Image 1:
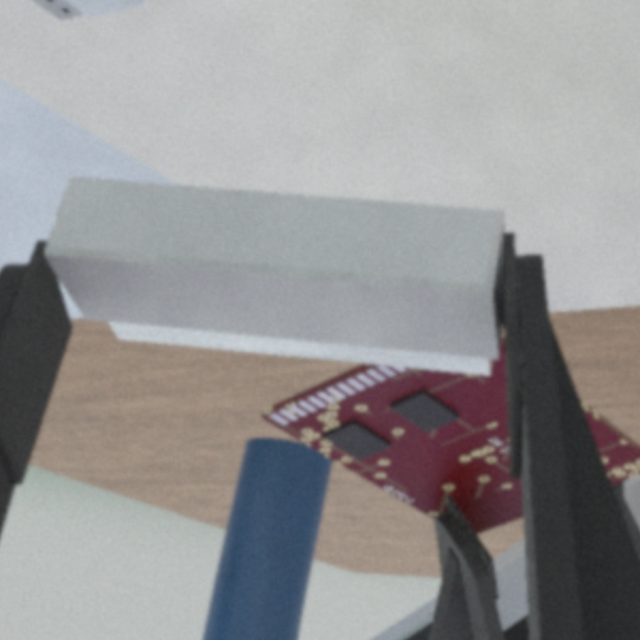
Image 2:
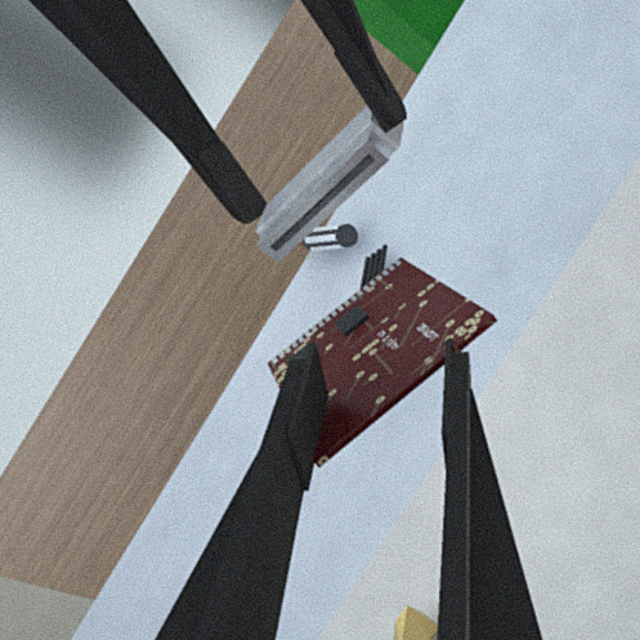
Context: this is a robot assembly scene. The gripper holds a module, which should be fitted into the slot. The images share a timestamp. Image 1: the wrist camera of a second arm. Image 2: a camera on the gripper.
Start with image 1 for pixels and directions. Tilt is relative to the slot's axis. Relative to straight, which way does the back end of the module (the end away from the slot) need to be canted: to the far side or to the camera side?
Far side
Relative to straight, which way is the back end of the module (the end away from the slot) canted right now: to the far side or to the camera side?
Camera side
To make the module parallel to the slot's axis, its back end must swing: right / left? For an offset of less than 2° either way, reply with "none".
Left
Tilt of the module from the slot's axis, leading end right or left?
Left
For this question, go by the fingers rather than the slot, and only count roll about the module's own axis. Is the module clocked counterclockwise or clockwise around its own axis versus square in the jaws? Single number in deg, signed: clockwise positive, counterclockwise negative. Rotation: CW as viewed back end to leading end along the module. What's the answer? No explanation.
-32
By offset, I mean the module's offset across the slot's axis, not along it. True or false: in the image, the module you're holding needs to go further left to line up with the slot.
True
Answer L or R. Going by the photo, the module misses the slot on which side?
R
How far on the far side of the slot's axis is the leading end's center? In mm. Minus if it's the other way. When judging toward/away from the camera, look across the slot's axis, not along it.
10.9
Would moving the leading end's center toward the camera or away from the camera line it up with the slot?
Toward
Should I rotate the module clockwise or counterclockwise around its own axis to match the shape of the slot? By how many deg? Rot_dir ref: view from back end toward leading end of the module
Counterclockwise, 14°
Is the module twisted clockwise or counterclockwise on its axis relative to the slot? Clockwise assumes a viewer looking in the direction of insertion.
Clockwise
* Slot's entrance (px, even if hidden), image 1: (306, 329)
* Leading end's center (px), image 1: (361, 367)
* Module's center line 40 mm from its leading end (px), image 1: (504, 464)
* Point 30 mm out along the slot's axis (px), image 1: (340, 425)
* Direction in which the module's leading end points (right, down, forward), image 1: [-0.59, -0.49, -0.64]
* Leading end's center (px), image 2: (336, 311)
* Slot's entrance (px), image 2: (320, 205)
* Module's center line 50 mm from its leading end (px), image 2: (395, 375)
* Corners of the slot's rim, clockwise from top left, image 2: (269, 247), (368, 153), (375, 159), (276, 252)
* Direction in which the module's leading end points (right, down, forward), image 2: [-0.39, -0.28, 0.88]
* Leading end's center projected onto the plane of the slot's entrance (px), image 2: (354, 232)
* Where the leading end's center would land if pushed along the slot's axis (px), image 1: (325, 247)
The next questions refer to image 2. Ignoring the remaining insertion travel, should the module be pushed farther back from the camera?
No.
